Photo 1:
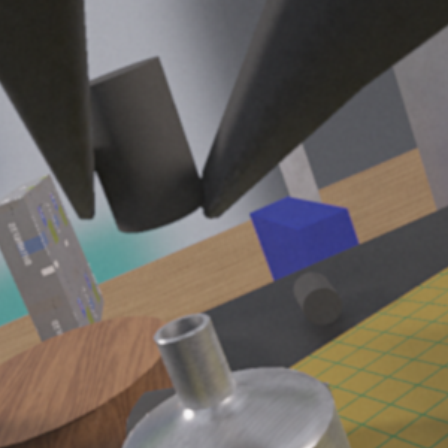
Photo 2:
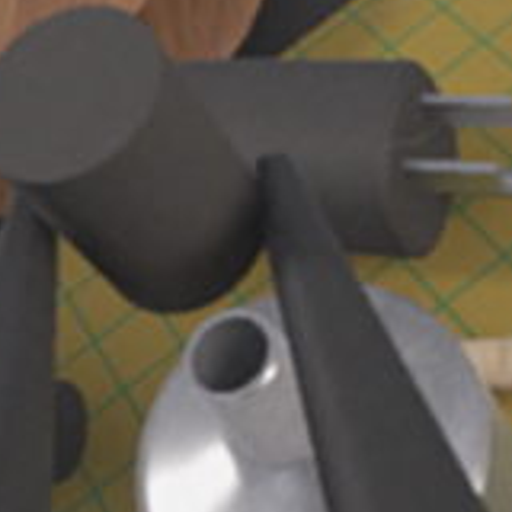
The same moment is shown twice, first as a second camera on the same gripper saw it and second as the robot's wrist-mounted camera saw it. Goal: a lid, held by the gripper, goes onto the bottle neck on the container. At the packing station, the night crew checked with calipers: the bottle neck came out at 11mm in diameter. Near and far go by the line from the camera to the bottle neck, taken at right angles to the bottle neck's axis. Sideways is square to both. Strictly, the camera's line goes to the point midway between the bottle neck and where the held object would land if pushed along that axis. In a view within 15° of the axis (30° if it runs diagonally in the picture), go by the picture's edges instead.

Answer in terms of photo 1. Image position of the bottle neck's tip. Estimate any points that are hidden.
[181, 327]
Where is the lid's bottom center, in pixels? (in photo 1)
[162, 213]
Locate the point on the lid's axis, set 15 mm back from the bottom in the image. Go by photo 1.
[133, 134]
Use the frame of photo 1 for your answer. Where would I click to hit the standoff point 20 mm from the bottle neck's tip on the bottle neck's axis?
[141, 228]
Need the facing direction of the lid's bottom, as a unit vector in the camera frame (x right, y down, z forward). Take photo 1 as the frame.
[0.35, 0.89, 0.30]
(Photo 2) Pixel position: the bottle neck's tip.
[229, 354]
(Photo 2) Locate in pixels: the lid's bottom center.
[185, 232]
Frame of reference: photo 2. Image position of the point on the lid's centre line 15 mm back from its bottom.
[119, 154]
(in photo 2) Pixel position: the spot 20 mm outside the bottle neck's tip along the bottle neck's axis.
[147, 253]
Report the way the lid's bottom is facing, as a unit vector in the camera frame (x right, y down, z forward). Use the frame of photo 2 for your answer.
[0.41, 0.57, 0.72]
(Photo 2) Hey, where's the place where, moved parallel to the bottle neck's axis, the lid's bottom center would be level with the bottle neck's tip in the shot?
[268, 341]
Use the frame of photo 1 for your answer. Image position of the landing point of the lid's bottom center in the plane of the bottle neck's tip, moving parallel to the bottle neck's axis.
[203, 318]
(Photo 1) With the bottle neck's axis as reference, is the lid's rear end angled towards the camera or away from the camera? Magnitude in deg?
6 degrees towards
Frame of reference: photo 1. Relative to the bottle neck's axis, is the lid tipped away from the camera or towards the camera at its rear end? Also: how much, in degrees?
6 degrees towards
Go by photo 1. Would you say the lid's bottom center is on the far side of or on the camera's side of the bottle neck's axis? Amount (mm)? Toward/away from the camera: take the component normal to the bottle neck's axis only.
0.1 mm to the far side
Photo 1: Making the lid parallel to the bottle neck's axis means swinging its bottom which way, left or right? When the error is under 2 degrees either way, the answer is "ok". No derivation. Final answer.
ok
